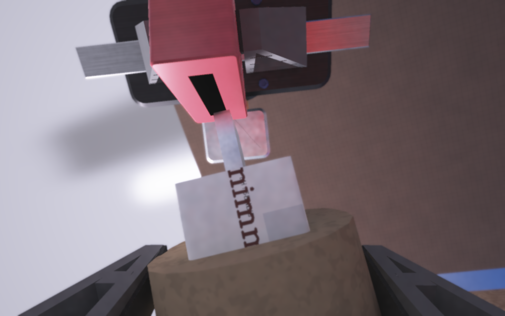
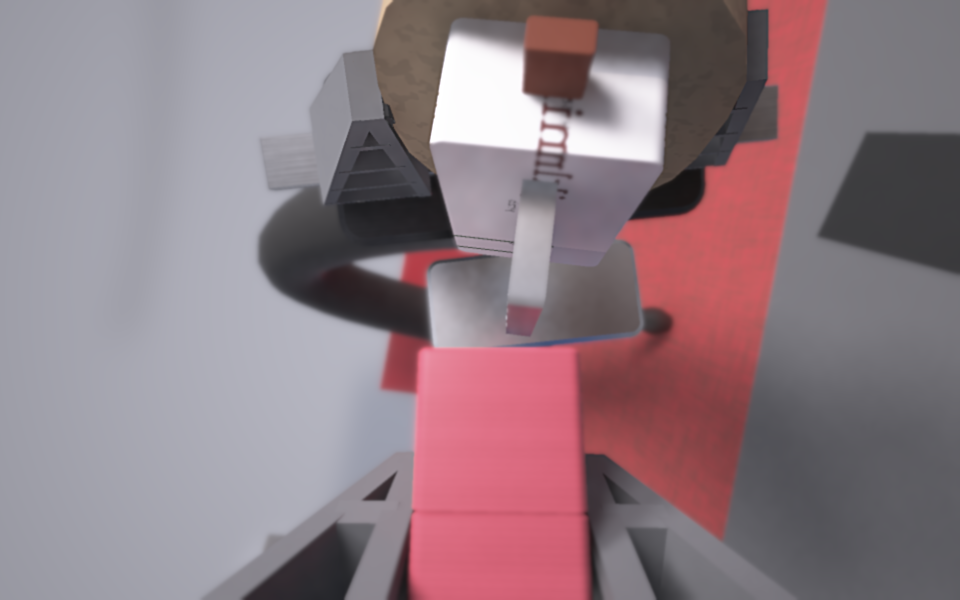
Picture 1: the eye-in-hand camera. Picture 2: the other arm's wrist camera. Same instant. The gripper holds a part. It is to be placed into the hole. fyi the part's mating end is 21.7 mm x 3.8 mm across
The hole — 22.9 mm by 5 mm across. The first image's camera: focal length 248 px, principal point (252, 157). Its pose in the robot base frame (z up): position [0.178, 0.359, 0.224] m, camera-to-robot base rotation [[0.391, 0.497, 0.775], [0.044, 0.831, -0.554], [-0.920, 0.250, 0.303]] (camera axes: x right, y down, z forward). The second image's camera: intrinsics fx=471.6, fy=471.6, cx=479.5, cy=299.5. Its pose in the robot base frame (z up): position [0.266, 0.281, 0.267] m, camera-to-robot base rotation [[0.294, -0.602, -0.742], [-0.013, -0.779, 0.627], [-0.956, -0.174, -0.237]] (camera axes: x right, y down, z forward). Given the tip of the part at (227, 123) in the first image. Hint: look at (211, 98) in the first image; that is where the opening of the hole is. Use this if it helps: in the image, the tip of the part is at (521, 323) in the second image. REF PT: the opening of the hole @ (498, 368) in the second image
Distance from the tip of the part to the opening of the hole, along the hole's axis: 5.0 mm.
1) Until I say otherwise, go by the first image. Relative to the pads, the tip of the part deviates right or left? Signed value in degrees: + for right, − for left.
-13
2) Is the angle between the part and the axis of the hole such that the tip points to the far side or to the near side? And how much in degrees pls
near side, 2°
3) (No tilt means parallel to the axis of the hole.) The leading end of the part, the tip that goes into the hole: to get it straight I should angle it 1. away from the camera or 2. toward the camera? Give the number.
1
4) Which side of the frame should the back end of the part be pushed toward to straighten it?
Left
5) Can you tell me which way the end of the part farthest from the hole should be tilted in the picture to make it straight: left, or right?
Left
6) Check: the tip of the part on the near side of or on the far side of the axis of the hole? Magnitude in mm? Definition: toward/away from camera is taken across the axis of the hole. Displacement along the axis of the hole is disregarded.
far side, 4.9 mm
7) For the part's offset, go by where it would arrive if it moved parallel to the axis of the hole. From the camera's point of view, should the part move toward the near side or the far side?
Toward the near side.
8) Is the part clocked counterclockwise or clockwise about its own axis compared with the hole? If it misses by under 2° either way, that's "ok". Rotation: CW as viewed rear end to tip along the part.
ok
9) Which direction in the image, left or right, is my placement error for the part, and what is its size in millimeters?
Right, 3.5 mm
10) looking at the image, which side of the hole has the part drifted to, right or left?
right
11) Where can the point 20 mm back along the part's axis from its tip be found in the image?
(244, 199)
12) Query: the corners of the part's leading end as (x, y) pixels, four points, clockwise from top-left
(213, 113), (229, 109), (237, 131), (225, 134)
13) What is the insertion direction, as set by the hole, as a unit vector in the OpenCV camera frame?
[-0.10, -0.98, 0.18]
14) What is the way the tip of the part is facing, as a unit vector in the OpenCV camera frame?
[-0.23, -0.96, 0.13]
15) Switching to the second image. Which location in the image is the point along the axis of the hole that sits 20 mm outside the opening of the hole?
(498, 229)
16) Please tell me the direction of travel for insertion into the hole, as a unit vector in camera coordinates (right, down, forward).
[-0.01, 0.96, -0.26]
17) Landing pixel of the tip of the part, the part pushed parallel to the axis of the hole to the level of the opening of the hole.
(521, 363)
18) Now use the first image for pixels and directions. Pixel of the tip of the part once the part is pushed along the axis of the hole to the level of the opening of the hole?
(225, 105)
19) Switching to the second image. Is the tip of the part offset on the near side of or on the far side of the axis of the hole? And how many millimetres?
near side, 5.2 mm
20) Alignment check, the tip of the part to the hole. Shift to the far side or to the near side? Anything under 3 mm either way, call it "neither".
far side
